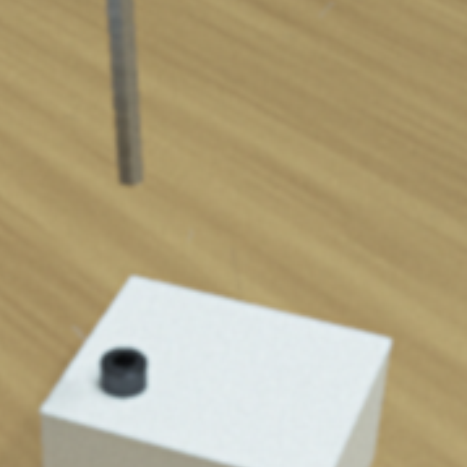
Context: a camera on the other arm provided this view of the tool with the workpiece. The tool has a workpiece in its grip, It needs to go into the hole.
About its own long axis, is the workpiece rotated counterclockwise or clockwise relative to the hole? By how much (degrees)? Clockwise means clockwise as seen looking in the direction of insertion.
Can't tell exactly from this view: probably between 19° clockwise and 18° counterclockwise. I'd look again from closer, or from another side.

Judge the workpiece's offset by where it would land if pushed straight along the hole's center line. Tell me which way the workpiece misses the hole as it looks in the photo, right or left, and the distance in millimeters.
Right, 1.1 millimeters

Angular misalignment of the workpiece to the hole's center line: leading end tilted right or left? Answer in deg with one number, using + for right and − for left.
3
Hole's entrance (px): x=123, y=359
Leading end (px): x=130, y=180
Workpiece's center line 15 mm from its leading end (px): x=125, y=90
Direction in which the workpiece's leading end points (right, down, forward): [0.07, 0.77, 0.64]
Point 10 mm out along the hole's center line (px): x=123, y=311
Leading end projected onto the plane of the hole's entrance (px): x=130, y=360
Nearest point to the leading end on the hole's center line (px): x=123, y=179
